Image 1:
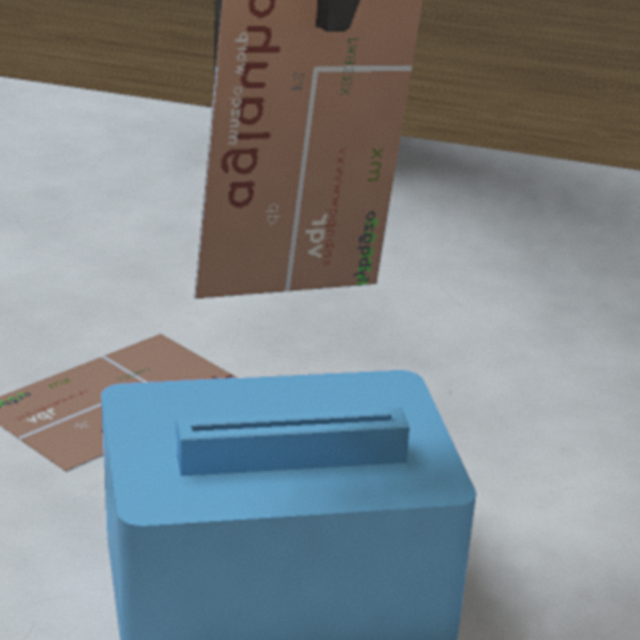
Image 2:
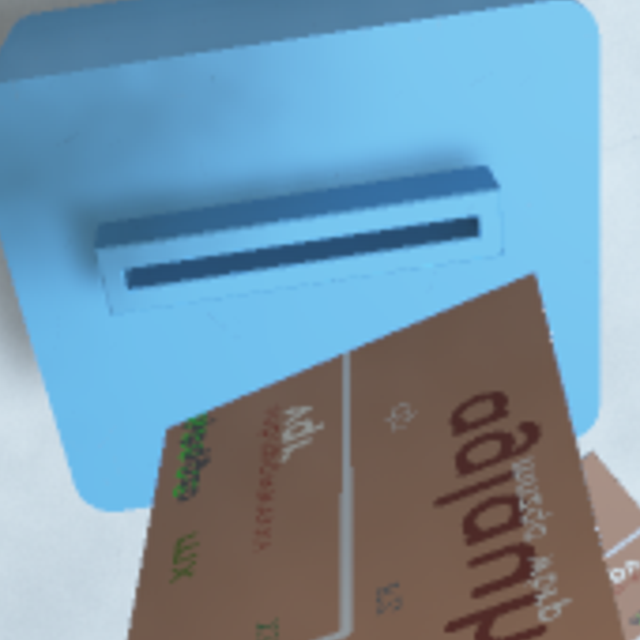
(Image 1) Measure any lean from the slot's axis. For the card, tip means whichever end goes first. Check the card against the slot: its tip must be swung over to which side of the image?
Right
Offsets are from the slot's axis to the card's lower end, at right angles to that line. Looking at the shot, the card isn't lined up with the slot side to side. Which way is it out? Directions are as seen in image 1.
Left
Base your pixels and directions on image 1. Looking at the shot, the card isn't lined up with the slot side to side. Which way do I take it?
Right
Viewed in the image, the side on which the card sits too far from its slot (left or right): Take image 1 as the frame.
Left
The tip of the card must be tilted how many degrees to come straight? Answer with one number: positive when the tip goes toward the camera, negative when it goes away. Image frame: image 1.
-5°
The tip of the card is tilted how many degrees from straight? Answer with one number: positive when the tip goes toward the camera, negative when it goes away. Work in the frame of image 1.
+5°
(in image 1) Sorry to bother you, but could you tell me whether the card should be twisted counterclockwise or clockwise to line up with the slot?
Clockwise
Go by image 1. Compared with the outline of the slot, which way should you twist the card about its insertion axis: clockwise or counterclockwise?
Twist it clockwise.
